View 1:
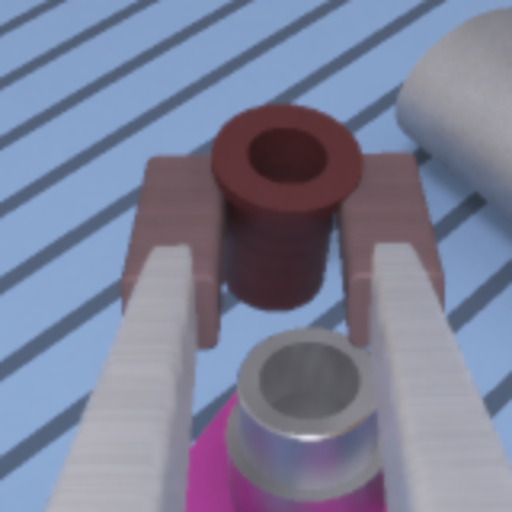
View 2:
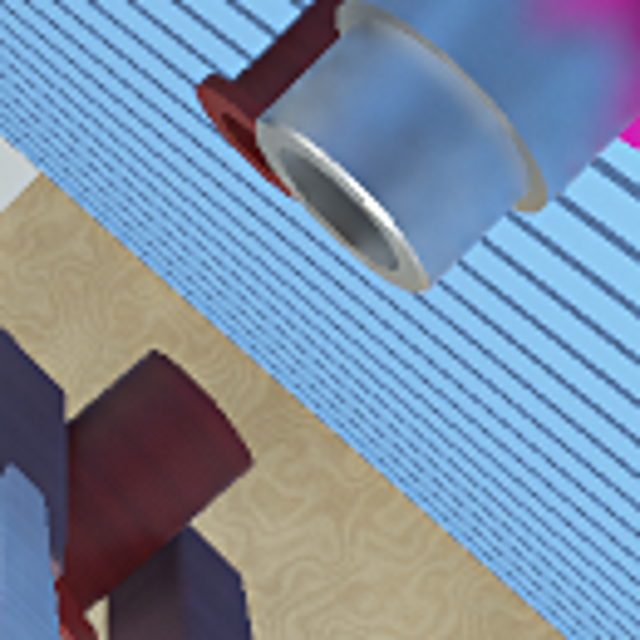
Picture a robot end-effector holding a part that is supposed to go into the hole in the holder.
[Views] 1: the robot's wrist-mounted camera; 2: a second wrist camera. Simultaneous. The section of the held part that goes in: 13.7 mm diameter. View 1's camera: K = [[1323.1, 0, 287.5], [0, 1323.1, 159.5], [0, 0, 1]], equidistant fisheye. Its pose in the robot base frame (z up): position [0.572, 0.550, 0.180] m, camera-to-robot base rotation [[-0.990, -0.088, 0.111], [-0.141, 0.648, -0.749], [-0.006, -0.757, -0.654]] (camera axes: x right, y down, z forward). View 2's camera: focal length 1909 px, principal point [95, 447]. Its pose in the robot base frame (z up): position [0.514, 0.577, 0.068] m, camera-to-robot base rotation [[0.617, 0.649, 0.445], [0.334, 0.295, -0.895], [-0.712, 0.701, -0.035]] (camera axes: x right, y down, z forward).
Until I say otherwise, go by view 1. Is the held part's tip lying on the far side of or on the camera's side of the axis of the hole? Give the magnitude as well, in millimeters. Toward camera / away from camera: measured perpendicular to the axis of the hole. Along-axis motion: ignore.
1.9 mm to the far side

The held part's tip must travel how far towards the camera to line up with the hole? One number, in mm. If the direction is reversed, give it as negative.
+1.9

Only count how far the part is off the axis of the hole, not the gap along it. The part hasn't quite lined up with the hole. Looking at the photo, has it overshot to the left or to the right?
It has overshot to the left.

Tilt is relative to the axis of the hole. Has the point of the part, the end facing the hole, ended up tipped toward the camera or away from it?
Away from it

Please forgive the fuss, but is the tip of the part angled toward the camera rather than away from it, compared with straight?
No

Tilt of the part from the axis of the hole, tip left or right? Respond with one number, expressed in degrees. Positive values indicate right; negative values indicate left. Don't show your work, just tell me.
-5

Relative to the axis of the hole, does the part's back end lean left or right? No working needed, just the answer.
right
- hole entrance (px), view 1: [309, 379]
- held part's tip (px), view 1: [273, 272]
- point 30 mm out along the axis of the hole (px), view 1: [310, 229]
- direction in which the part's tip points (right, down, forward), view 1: [-0.09, 0.70, 0.71]
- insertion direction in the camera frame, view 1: [0.01, 0.76, 0.65]
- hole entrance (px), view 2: [337, 209]
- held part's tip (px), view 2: [201, 409]
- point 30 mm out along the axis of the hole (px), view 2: [92, 451]
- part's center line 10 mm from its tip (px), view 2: [116, 482]
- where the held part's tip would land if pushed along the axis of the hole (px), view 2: [364, 248]
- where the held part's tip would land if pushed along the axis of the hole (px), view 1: [275, 370]

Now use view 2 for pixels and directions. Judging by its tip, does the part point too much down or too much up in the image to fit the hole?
down

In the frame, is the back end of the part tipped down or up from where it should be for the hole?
up

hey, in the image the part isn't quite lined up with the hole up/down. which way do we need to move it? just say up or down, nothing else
up

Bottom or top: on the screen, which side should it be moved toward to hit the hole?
top
